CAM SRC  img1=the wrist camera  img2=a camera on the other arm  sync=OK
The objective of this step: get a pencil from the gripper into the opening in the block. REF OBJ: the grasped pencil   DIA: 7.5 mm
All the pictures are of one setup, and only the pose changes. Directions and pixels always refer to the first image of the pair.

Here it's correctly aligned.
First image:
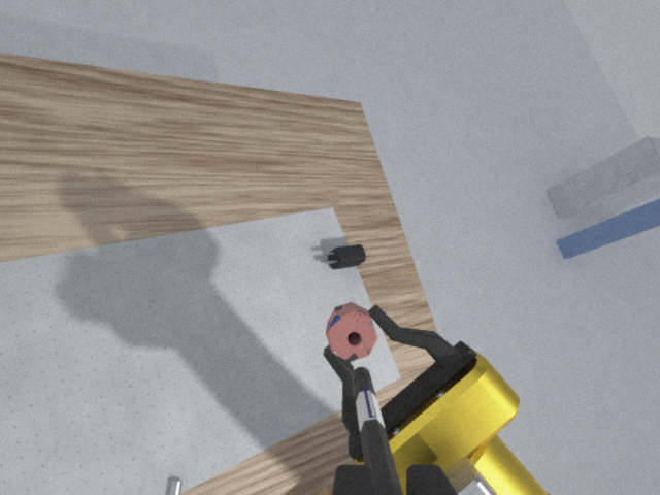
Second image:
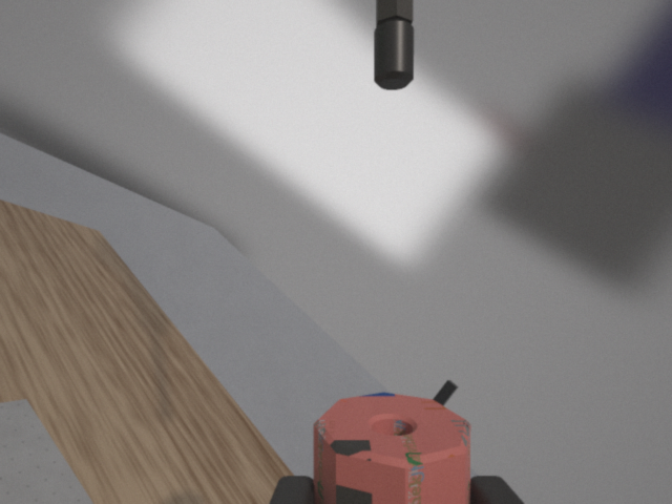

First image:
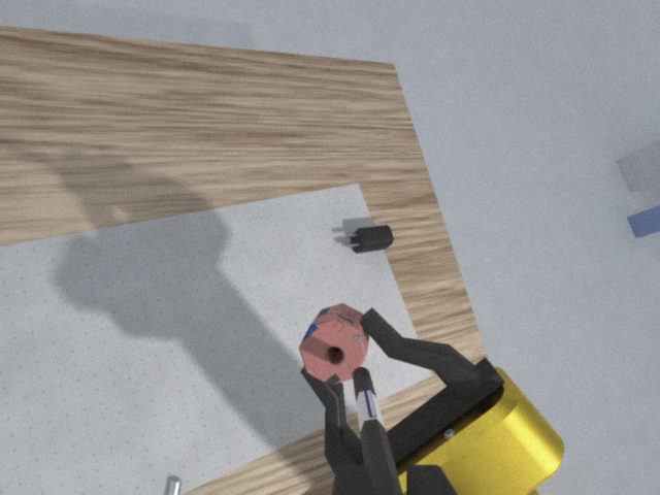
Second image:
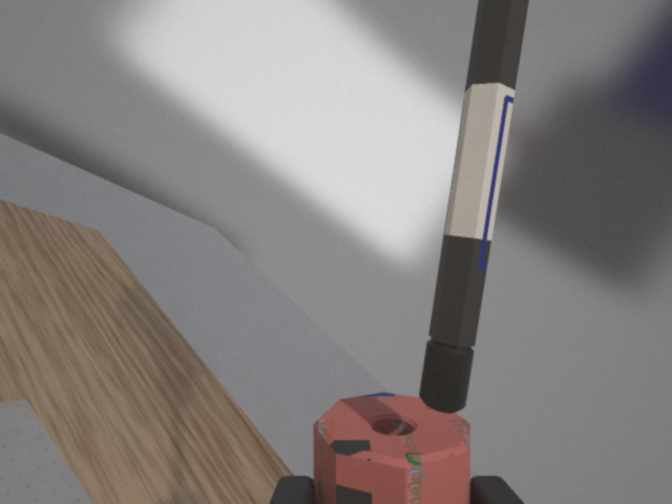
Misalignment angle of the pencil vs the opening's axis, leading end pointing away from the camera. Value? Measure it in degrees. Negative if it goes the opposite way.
5
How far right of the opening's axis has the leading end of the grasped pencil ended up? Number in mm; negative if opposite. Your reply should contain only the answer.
13.3
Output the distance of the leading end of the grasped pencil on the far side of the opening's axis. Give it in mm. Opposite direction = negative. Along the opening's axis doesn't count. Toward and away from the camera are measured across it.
1.5
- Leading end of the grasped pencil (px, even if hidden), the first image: x=361, y=374
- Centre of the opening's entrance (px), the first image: x=334, y=355
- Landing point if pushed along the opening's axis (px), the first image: x=362, y=367
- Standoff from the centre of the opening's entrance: 8.5 mm
